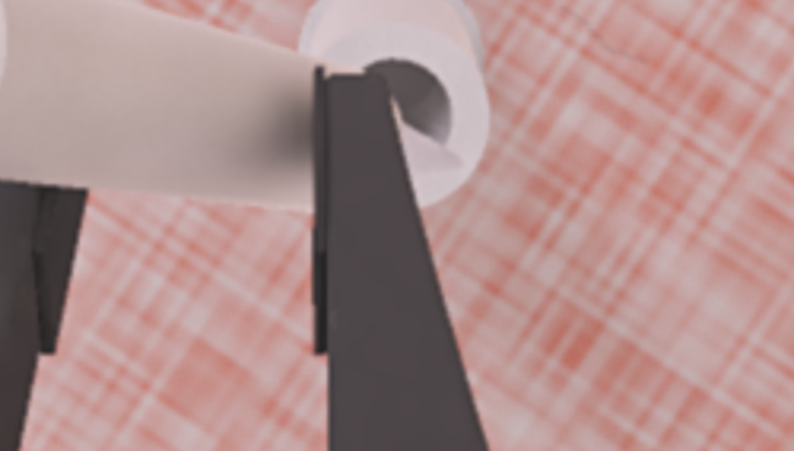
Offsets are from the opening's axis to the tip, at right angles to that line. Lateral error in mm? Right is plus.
8.3 mm
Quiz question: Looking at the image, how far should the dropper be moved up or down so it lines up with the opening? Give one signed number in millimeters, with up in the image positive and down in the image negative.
+5.6 mm
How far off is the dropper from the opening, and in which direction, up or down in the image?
5.6 mm down
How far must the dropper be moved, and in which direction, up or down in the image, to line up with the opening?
5.6 mm up
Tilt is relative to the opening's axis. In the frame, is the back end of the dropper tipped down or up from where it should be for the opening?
up
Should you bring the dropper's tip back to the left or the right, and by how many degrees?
The left, 25°
